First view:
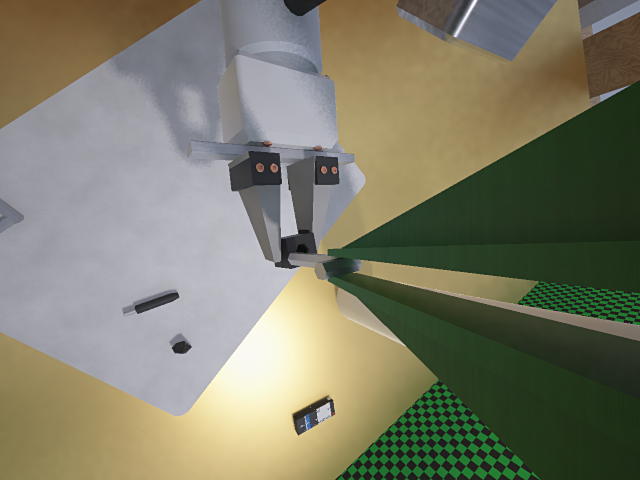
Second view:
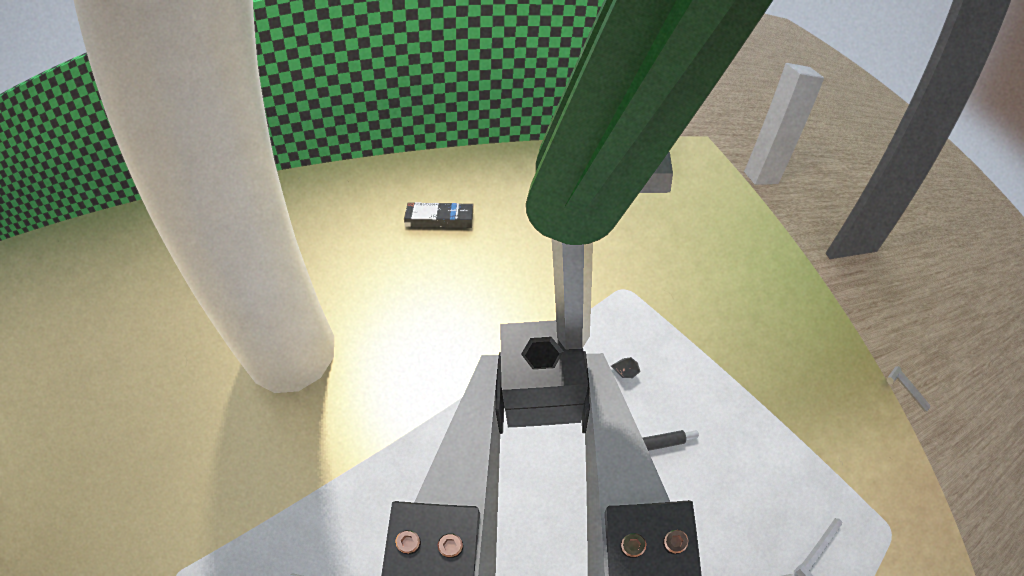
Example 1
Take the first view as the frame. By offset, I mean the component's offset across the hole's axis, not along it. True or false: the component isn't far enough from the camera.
True
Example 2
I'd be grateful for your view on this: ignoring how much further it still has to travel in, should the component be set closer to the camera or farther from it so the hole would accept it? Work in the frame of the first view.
farther
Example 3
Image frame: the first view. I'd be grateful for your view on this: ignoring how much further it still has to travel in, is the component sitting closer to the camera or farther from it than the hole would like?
closer
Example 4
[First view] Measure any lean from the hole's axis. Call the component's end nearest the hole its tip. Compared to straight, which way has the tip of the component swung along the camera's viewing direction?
Toward the camera
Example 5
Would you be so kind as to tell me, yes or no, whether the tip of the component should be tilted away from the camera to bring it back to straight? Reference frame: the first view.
Yes
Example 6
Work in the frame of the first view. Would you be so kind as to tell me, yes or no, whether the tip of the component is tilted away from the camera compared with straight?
No
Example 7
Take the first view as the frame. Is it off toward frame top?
No
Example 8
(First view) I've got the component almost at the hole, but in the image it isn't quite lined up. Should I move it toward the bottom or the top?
top
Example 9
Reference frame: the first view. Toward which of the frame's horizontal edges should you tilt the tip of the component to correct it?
Toward the bottom edge
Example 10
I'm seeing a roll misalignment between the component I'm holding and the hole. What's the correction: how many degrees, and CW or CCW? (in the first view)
5° CCW
